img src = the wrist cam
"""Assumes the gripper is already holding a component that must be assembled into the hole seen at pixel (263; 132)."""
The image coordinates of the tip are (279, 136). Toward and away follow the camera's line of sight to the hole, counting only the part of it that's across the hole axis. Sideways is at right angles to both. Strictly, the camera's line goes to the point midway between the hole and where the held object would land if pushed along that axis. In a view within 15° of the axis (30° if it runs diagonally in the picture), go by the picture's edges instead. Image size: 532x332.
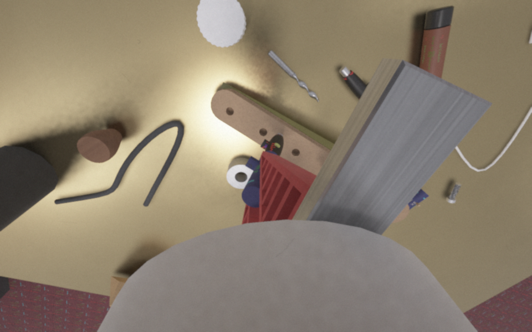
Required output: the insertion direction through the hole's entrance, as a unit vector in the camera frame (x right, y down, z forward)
[0.17, -0.40, 0.90]

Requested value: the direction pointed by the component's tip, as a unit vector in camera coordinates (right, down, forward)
[0.19, -0.45, 0.87]

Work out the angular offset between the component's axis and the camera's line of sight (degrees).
21°

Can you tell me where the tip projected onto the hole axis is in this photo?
(262, 133)

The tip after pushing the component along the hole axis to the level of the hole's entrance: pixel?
(279, 135)

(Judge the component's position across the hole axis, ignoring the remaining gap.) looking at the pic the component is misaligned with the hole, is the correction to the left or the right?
to the left

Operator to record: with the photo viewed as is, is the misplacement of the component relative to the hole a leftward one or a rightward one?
Rightward

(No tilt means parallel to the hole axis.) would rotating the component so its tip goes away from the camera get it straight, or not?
yes
